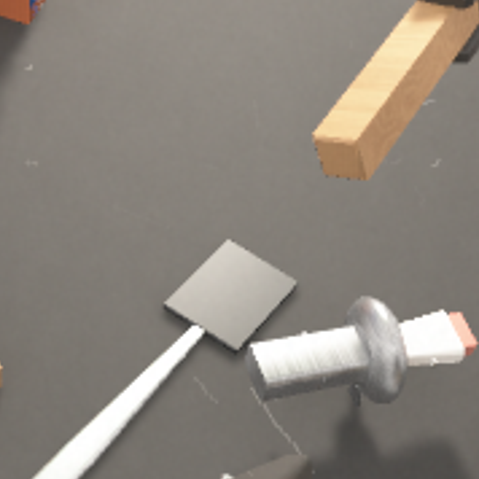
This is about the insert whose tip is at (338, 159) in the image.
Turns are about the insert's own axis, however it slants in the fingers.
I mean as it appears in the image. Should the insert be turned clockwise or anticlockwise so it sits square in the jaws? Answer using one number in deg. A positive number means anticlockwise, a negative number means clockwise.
-15
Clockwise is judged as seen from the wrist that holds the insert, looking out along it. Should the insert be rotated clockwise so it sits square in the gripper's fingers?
No
